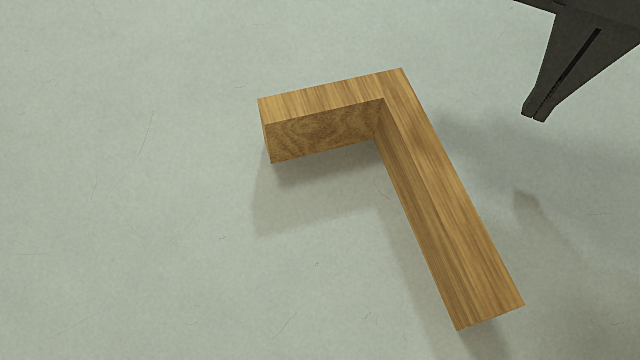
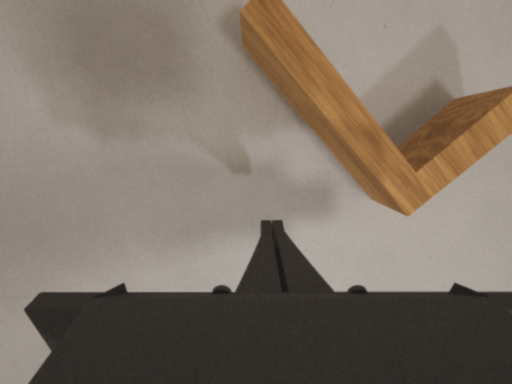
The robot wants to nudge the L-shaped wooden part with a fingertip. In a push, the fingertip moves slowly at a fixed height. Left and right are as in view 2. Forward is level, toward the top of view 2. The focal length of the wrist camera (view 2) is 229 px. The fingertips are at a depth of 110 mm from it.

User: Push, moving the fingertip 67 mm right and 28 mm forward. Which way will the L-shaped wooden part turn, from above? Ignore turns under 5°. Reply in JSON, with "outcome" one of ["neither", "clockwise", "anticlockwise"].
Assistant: {"outcome": "anticlockwise"}

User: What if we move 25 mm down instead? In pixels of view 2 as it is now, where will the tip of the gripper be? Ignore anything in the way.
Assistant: [268, 212]

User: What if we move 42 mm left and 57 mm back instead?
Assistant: [190, 328]

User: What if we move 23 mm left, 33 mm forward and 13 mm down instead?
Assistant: [224, 157]
